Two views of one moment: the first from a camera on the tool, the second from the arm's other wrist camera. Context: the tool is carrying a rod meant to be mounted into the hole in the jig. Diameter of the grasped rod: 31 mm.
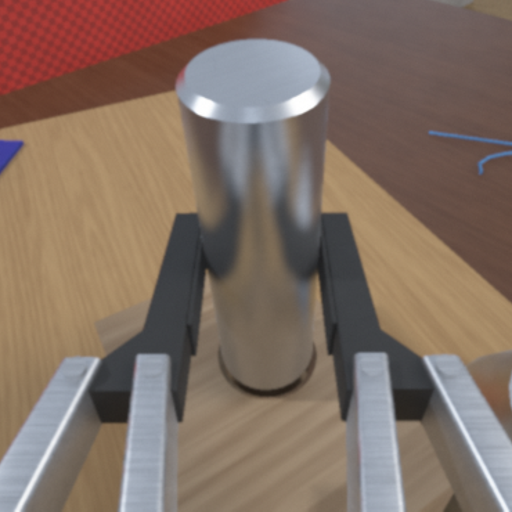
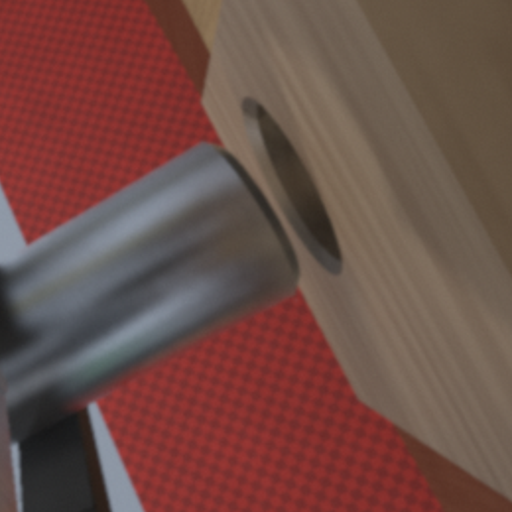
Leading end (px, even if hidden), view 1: (267, 347)
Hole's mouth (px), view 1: (267, 352)
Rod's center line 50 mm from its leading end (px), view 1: (262, 253)
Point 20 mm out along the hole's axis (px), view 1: (267, 317)
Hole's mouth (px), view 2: (289, 186)
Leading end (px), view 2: (255, 212)
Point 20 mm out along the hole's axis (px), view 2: (183, 238)
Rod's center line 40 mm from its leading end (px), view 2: (58, 324)
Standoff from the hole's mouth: 7.2 mm
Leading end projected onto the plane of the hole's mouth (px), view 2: (295, 193)
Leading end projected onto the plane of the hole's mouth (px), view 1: (266, 359)

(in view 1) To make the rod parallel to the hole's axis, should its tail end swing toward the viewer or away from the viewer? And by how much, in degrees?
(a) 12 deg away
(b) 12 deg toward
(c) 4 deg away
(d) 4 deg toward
c

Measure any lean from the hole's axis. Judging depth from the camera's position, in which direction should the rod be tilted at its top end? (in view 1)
Away from the camera's position

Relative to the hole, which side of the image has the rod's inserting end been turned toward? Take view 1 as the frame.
Right

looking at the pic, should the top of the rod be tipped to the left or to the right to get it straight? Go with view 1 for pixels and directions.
right

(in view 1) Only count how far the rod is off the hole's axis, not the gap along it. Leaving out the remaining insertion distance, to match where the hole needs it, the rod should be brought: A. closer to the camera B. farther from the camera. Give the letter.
B

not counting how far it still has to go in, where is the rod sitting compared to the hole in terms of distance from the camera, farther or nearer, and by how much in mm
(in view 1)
nearer, 2.9 mm

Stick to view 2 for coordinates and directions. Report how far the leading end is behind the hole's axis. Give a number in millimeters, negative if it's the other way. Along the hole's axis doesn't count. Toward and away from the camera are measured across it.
-2.4

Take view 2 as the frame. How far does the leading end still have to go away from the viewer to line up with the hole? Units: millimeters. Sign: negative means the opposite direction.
2.4
